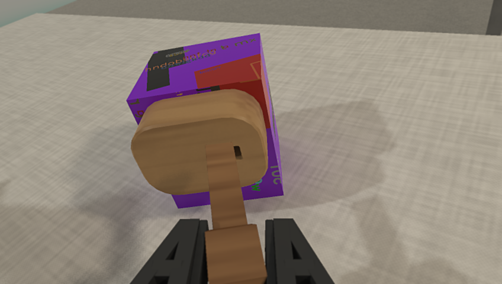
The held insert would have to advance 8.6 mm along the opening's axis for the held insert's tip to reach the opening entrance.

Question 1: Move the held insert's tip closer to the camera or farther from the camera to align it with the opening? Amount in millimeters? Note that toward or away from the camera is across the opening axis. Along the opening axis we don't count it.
9.4 mm farther

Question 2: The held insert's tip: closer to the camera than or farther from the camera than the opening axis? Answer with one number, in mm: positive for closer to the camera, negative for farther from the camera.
9.4

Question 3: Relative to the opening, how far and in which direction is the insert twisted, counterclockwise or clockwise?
It's twisted 10.0° clockwise.

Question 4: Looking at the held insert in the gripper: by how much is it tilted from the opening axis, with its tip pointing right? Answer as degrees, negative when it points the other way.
-10.3

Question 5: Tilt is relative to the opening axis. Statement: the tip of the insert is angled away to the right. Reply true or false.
false

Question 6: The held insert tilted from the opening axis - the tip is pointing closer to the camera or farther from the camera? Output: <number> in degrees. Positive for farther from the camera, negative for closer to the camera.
-3.0
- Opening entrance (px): (227, 154)
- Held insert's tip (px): (219, 148)
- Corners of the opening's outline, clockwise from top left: (211, 149), (239, 145), (242, 159), (216, 163)
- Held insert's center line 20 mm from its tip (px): (226, 203)
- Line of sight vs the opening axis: 40.5°
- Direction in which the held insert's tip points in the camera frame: [-0.17, -0.66, 0.73]
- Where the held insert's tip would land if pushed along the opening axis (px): (221, 131)
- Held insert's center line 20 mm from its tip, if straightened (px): (212, 200)
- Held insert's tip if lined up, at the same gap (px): (225, 172)
